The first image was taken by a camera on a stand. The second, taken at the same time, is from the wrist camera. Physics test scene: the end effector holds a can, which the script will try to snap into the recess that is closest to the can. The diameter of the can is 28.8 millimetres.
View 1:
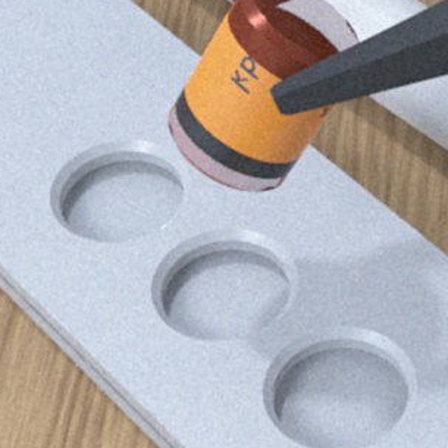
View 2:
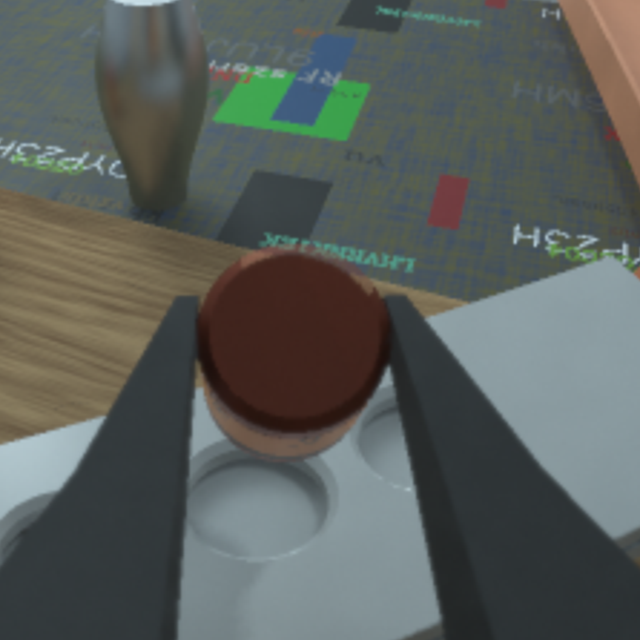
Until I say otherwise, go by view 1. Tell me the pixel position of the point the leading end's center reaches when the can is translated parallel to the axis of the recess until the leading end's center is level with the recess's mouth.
[242, 263]
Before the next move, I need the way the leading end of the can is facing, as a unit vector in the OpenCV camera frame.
[-0.53, 0.67, 0.52]
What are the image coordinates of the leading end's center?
[224, 151]
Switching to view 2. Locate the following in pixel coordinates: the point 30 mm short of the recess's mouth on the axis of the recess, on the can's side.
[257, 393]
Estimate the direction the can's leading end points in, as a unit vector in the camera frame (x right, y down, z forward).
[-0.01, 0.37, 0.93]
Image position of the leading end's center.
[283, 384]
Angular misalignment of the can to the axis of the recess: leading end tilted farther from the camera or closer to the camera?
farther
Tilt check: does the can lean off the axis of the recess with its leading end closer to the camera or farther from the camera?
farther
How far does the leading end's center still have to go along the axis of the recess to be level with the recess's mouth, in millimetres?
37.8 mm
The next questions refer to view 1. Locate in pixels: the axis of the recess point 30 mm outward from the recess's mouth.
[209, 197]
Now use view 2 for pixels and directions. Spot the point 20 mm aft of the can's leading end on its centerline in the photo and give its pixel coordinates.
[289, 360]
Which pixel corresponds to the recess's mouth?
[256, 494]
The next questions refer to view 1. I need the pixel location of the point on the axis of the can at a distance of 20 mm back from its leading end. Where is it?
[266, 83]
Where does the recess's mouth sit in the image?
[224, 283]
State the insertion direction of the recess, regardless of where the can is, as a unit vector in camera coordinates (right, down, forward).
[0.00, 0.62, 0.78]
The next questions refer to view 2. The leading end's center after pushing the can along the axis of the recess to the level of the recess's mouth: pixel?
[279, 515]
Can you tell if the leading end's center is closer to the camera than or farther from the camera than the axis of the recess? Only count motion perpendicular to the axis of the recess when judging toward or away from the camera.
closer
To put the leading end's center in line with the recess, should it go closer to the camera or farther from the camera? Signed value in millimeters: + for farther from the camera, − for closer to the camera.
+5.4
